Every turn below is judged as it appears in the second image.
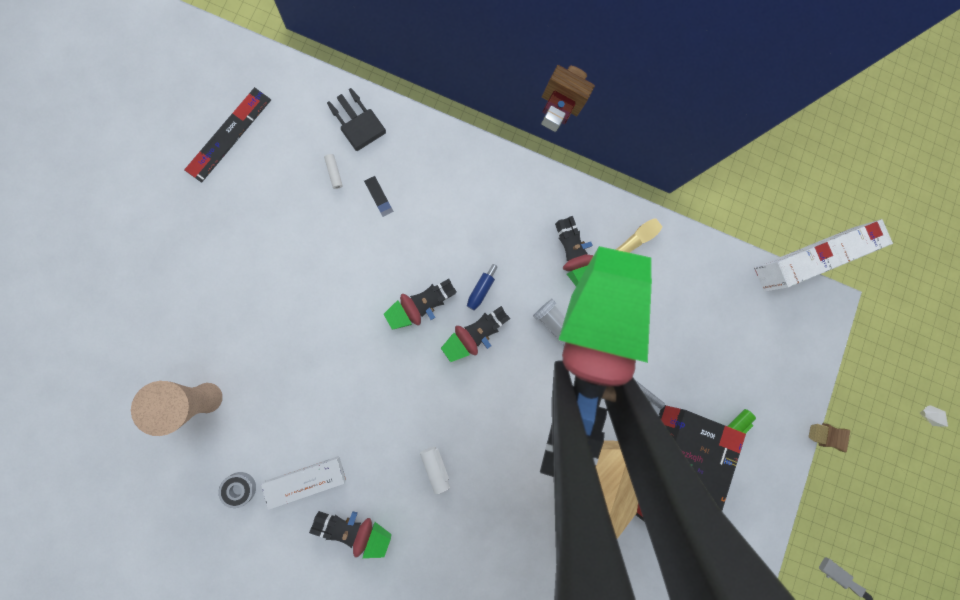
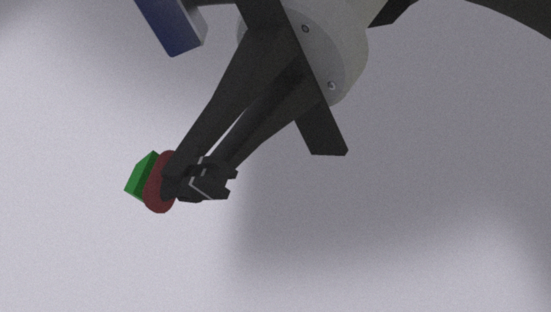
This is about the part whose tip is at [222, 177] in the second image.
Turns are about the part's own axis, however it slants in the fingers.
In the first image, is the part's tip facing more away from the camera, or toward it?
Away
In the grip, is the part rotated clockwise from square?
No
